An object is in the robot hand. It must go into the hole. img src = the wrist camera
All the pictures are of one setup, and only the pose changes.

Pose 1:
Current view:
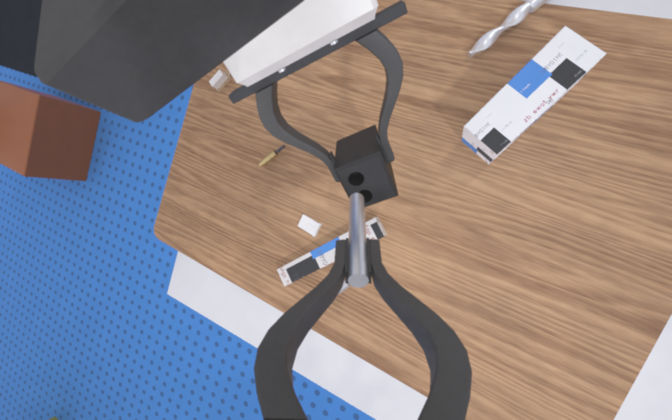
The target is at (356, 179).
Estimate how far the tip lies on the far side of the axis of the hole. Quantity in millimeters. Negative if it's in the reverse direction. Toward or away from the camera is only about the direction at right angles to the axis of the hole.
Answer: 0.0

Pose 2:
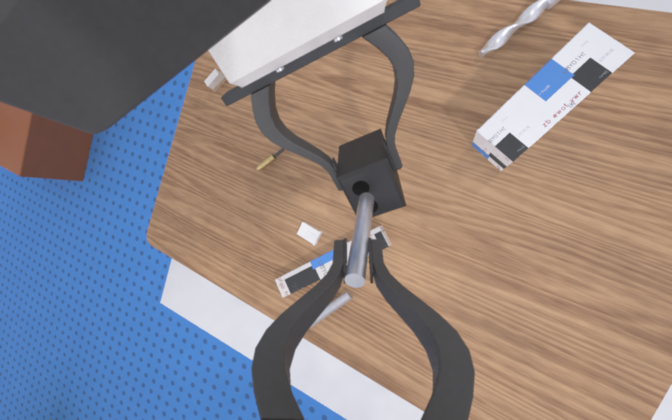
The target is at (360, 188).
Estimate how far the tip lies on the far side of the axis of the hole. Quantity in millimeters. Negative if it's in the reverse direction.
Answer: 3.3

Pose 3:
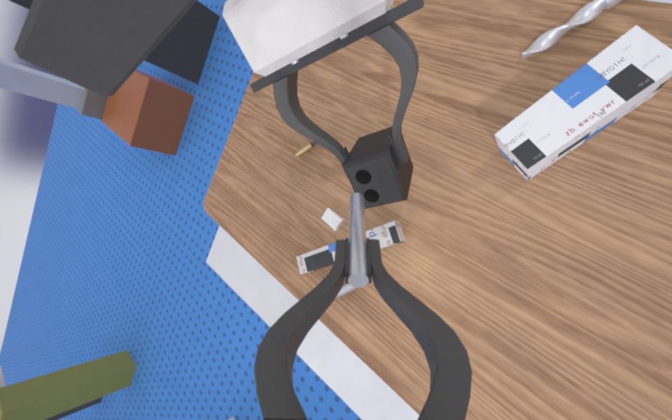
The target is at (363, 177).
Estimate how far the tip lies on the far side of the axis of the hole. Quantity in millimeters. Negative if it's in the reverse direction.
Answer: 2.2

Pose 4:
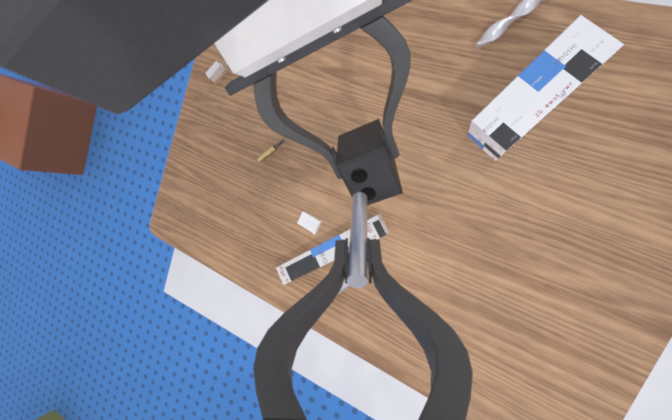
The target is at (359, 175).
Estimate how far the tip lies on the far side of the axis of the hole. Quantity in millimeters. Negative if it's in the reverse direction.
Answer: 5.6

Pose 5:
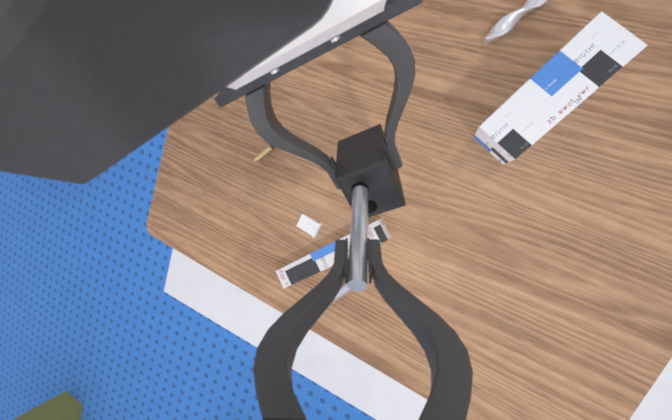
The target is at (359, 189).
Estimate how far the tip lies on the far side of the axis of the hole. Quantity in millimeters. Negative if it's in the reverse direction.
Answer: -1.8

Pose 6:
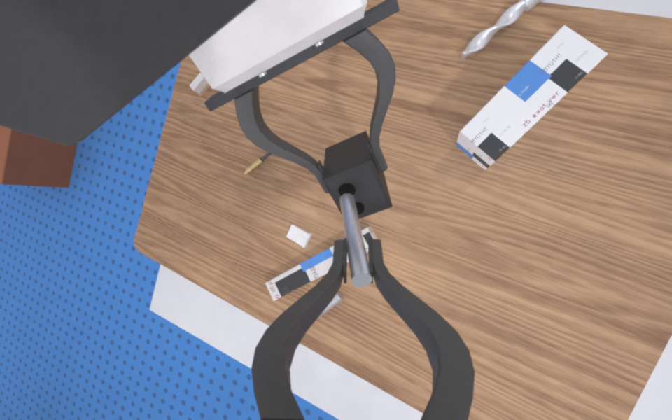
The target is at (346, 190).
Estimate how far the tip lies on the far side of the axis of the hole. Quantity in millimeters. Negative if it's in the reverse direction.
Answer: 2.0

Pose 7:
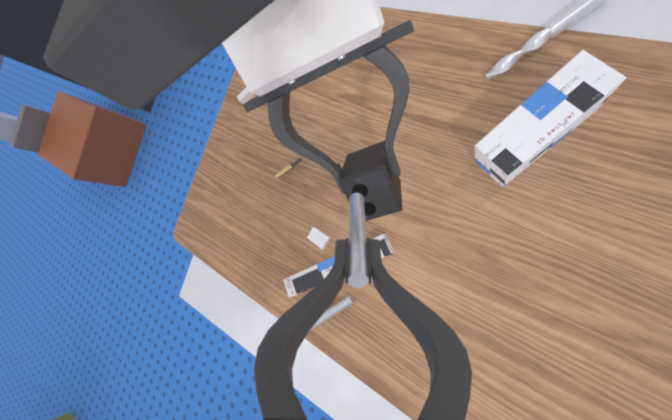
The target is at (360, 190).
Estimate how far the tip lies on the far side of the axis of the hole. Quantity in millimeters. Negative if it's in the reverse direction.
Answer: -5.9

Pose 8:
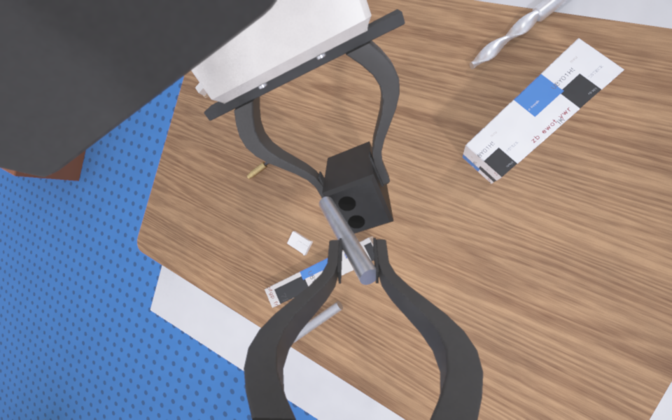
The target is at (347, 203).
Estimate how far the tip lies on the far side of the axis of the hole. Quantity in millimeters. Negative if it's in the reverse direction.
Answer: -0.6
